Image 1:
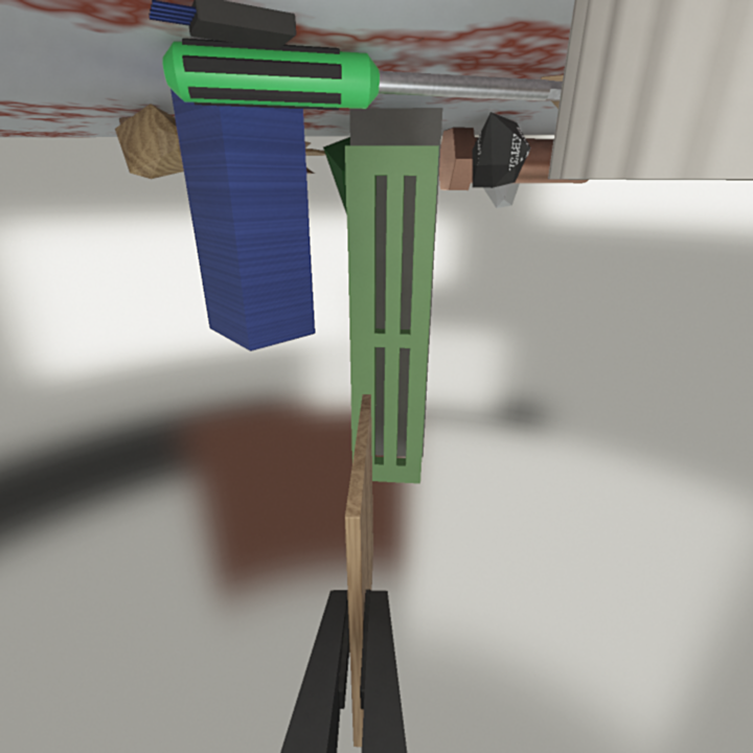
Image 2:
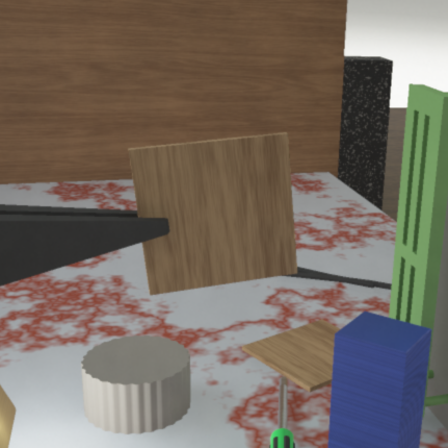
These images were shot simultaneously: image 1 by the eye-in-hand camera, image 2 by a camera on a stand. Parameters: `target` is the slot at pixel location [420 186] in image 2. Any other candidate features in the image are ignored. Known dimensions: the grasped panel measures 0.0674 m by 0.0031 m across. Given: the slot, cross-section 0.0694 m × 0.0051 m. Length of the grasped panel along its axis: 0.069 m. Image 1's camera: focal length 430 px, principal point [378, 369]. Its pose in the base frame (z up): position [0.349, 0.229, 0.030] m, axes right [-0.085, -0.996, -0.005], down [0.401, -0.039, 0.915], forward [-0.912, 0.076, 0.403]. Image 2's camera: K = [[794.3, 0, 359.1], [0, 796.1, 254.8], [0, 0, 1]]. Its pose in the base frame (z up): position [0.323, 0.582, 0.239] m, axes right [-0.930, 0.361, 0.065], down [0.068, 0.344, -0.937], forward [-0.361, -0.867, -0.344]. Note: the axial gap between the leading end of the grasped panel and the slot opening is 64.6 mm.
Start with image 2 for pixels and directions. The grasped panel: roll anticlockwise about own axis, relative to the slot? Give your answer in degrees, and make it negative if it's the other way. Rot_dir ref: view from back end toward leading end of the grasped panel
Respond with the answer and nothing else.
1.0
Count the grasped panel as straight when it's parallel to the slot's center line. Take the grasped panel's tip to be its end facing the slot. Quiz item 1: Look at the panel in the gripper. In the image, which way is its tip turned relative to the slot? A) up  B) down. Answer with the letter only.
A
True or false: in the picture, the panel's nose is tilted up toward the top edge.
True
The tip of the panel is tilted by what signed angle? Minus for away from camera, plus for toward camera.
+5.5°
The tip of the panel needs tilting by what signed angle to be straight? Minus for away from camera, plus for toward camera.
-5.5°
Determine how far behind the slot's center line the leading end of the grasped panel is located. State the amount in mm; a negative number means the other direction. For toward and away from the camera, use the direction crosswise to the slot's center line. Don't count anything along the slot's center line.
3.2
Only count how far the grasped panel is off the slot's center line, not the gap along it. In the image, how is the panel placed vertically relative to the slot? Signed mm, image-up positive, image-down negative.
-6.0 mm
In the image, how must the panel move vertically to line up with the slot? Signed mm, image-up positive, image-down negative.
+6.0 mm
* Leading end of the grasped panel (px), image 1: [368, 477]
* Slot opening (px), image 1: [379, 409]
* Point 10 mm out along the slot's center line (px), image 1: [377, 419]
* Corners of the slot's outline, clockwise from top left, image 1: [374, 347], [384, 347], [383, 465], [374, 464]
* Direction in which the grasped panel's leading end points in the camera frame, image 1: [0.02, -0.31, 0.95]
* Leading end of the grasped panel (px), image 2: [292, 204]
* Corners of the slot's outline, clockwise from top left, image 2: [424, 114], [429, 116], [416, 255], [412, 251]
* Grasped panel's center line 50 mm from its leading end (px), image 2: [183, 218]
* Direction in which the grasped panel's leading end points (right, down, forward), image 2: [0.95, -0.14, 0.26]
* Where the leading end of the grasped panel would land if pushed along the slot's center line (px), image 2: [418, 198]
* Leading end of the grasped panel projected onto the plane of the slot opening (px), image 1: [381, 398]
